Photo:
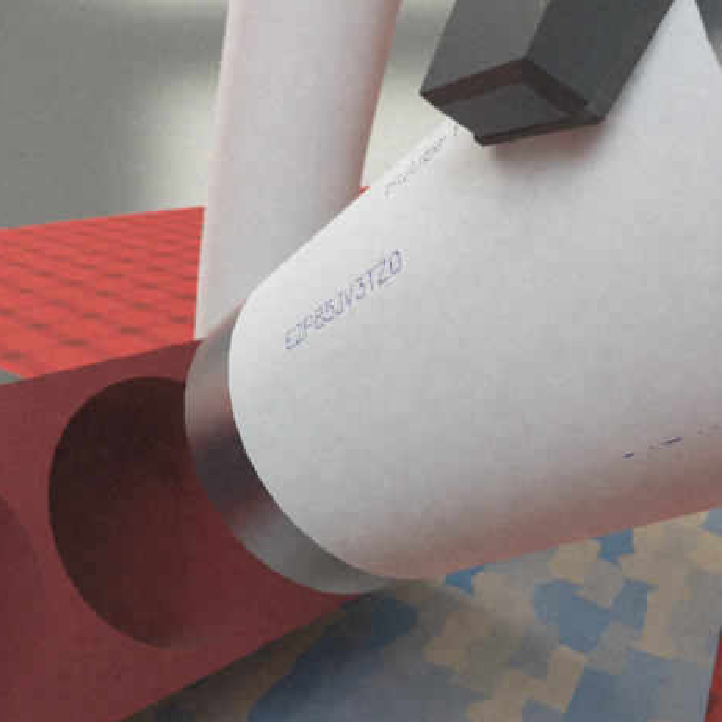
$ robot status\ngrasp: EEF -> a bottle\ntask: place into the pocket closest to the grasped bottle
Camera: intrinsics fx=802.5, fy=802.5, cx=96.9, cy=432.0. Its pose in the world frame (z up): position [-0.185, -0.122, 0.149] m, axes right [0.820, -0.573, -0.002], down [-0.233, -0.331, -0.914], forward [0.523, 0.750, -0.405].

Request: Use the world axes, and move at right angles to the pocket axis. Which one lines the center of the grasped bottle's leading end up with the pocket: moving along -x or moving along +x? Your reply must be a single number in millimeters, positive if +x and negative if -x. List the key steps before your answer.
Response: Move toward the bottom of the picture ≈ 3.3 mm, along [-0.02, -0.57, -0.82]
Move to the far side ≈ -4.3 mm, along [1.00, -0.01, -0.01]
x: 3.3 × -0.02 + -4.3 × 1.0 = -4.4 mm
=> -4.4
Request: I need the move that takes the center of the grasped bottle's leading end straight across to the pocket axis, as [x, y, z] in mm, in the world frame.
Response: [-4.4, -1.9, -2.7]
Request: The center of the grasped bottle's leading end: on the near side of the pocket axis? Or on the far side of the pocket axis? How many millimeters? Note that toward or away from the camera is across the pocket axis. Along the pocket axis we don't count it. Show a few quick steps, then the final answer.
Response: Leading end at (314, 441), pocket at (172, 507)
Gap along the axis ≈ 42.8 mm
Pushed straight in, it lands at (182, 487)
Its miss has a component of 15.6 px to the far side
Scale that way ≈ 3.63 px/mm
Offset = 15.6 / 3.63 = 4.3 mm
=> far side, 4.3 mm
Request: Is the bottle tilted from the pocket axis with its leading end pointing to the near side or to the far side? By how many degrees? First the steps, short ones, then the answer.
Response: If it were straight, the bottle would be seen about 46° from end-on
It's seen about 43° from end-on
Its rear end leans 46 - 43 = 3° to the near side, so its leading end points to the far side
=> far side, 3°
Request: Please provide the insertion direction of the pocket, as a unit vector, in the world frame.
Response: [0.00, 0.82, -0.57]
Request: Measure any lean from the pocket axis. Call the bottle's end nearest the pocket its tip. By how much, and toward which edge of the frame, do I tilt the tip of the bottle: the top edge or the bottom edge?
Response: 6° toward the top edge
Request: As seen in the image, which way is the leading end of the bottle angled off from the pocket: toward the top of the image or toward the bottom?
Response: bottom
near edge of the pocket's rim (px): (56, 547)
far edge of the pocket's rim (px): (270, 473)
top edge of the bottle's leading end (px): (258, 315)
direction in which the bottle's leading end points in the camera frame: [-0.39, 0.34, 0.86]
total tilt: 7°
